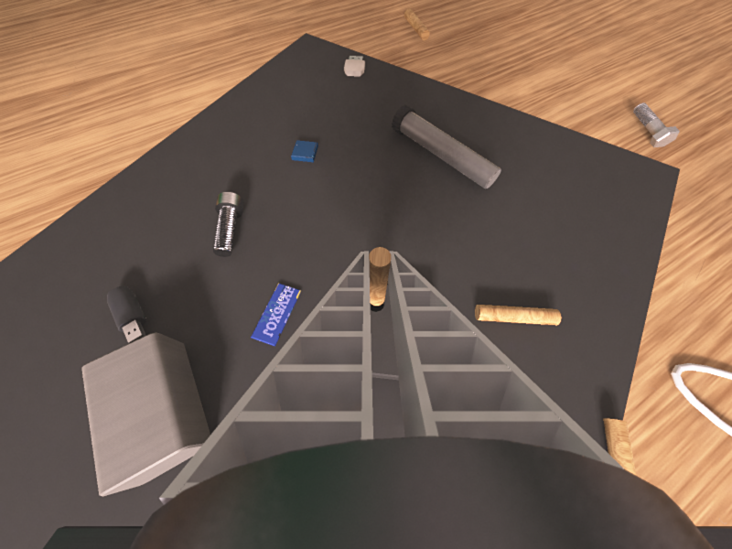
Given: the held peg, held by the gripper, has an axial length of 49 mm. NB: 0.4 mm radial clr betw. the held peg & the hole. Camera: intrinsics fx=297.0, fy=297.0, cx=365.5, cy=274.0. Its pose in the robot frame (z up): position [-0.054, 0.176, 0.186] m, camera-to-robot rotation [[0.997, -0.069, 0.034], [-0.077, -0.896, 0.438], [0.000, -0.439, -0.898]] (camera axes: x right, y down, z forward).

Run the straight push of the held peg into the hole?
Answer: Yes. It's lined up and straight, so guide it straight in.

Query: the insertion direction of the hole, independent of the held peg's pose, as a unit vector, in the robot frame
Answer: [0.00, 0.00, -1.00]

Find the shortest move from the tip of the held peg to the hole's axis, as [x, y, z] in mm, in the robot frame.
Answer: [-0.3, -0.1, 0.0]

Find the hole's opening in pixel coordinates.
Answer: (375, 303)

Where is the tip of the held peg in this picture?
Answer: (376, 297)

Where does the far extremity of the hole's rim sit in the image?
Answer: (376, 295)

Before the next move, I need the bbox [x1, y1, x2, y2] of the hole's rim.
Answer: [367, 295, 384, 311]

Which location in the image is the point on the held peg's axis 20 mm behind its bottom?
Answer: (377, 283)

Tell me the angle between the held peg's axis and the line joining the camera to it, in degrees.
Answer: 22

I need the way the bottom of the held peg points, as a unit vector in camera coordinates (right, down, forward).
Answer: [0.00, 0.44, 0.90]

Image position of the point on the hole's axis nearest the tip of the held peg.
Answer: (376, 297)

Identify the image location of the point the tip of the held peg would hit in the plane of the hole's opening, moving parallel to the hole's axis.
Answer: (376, 302)
